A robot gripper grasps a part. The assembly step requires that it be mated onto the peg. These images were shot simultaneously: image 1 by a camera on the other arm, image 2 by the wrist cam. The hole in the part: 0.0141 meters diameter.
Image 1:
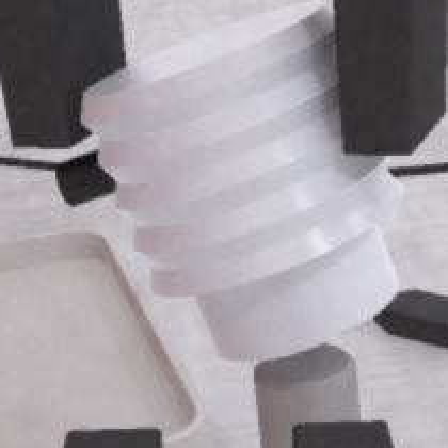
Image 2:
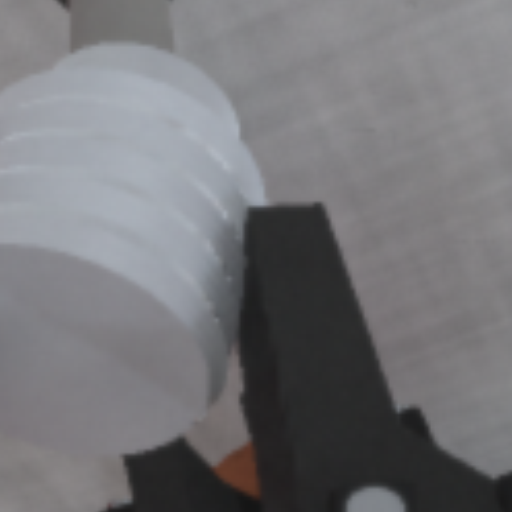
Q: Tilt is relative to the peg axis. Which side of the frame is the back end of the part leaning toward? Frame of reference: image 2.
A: Left
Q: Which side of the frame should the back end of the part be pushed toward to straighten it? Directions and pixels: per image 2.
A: Right
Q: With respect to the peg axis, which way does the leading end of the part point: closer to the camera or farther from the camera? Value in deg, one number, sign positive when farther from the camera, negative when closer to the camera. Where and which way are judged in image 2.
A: 2
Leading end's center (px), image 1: (307, 317)
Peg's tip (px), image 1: (304, 361)
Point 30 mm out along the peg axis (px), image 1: (282, 134)
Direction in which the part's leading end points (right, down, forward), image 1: [0.36, 0.92, 0.15]
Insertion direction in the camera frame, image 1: [0.09, 0.96, 0.27]
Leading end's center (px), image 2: (137, 126)
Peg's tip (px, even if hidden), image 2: (126, 91)
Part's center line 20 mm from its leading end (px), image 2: (93, 245)
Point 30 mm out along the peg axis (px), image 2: (141, 278)
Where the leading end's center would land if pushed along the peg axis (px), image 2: (134, 92)
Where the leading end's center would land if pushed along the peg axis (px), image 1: (311, 362)
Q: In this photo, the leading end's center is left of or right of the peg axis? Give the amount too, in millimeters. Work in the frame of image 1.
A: 0.9 mm right
